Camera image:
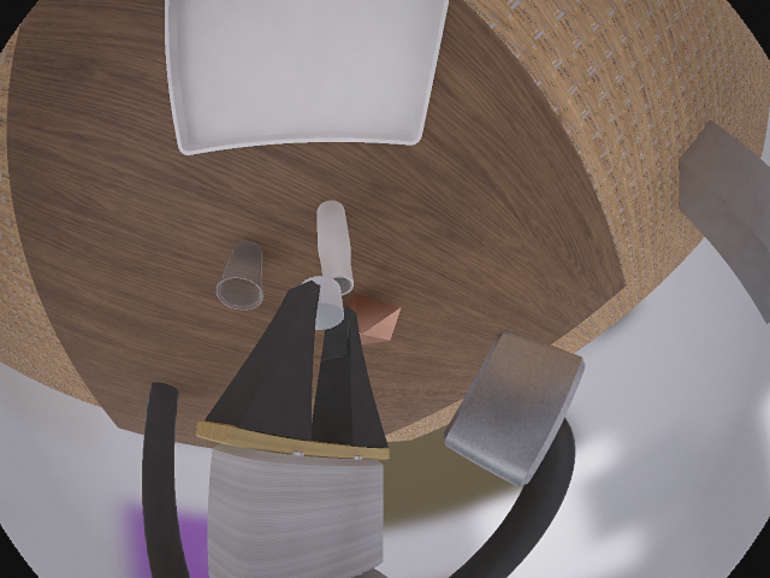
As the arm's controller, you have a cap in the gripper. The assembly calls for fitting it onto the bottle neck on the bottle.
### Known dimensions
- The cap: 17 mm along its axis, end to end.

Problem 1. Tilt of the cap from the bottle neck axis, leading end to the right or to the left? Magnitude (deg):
0°

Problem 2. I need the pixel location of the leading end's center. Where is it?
[319, 290]

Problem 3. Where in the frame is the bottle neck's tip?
[338, 286]

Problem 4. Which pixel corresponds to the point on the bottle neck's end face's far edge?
[339, 296]

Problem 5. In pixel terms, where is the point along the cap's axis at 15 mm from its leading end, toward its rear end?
[321, 313]

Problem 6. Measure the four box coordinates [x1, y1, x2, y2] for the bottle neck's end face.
[323, 275, 353, 296]

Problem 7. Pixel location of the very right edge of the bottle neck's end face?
[353, 284]

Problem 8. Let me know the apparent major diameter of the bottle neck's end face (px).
31 px

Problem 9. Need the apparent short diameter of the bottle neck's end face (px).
21 px

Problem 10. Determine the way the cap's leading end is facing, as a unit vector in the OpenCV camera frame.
[-0.20, -0.75, 0.64]

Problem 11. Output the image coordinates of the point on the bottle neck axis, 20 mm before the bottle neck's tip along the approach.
[342, 316]

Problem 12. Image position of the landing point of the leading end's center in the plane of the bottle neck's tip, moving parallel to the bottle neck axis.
[319, 286]
